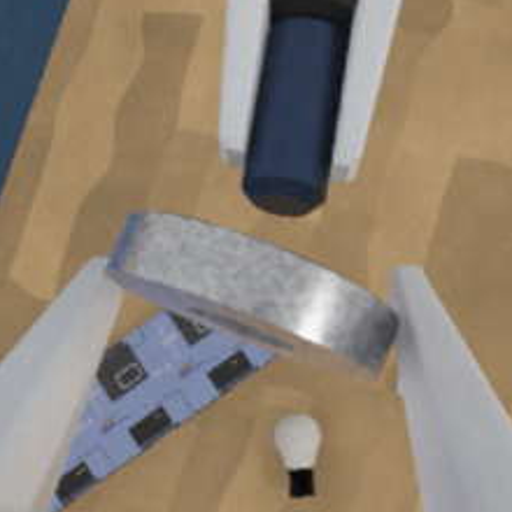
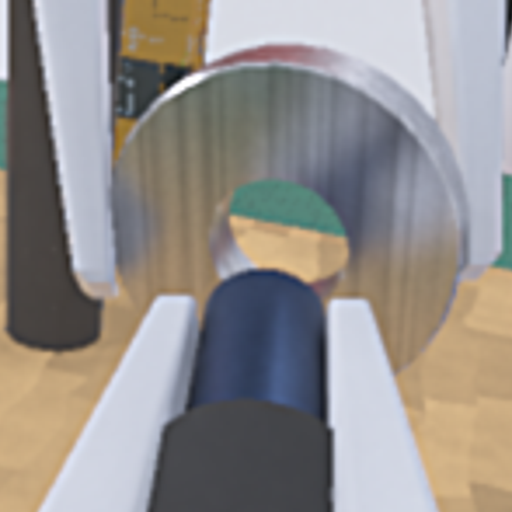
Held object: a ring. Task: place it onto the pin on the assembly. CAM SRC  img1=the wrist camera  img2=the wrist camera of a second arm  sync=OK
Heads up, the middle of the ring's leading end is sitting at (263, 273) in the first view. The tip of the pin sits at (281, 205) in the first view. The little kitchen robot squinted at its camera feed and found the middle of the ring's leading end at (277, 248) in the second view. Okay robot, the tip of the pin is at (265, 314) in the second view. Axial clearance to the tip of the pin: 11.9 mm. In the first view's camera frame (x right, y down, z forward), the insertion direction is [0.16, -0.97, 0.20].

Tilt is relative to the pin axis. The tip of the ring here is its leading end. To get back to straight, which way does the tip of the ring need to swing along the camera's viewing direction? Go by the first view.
Away from the camera
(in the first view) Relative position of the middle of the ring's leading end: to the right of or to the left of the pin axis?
Left
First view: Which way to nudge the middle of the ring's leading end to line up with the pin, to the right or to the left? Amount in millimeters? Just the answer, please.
1.1 mm right
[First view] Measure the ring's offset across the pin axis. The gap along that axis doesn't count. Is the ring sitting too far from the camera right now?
No
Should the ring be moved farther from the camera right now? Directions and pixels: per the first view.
Yes
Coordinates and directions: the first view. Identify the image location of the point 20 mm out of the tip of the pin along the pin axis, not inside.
(261, 329)
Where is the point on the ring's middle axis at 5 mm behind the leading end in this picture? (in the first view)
(251, 304)
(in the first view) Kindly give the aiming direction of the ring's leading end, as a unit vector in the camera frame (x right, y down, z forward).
[0.36, -0.92, 0.13]
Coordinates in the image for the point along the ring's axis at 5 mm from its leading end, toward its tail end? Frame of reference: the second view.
(287, 232)
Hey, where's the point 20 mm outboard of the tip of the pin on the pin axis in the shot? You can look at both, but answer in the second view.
(272, 235)
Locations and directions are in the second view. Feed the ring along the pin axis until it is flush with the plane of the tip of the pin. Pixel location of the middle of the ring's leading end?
(273, 296)
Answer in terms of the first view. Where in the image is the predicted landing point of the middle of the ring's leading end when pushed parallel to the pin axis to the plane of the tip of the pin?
(275, 200)
